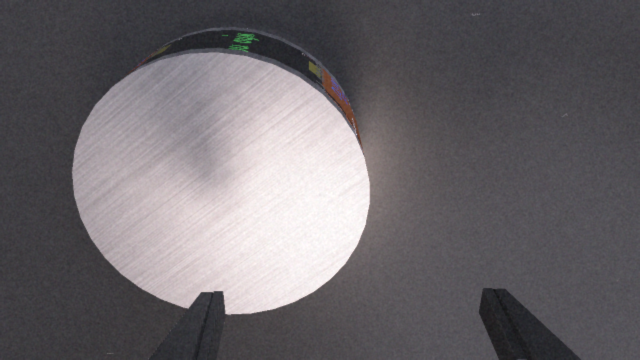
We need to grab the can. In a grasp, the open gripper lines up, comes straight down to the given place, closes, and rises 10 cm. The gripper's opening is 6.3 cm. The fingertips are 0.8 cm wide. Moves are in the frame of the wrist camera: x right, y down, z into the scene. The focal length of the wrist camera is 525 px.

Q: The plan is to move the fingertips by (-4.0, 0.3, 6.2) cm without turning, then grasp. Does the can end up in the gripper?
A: No.
